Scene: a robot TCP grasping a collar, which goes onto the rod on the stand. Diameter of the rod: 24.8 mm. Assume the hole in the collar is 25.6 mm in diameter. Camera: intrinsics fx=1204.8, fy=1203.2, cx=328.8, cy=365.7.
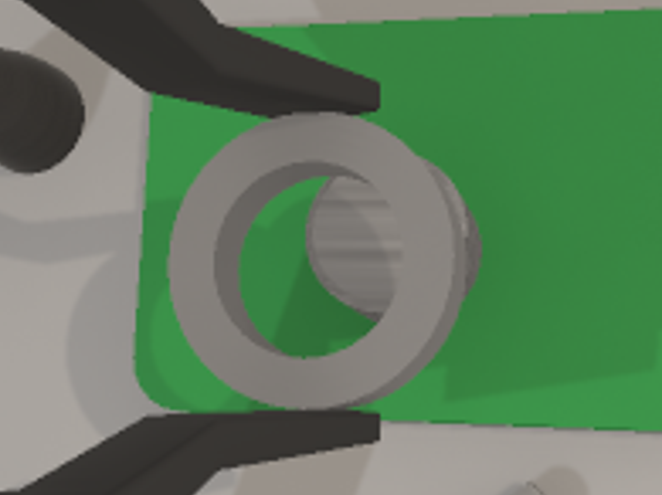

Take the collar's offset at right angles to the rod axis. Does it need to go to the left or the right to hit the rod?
right
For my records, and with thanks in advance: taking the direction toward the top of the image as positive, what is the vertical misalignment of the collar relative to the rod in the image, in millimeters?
-8.9 mm
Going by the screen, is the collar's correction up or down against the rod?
The correction is up on the screen.
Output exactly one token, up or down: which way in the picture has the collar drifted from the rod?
down
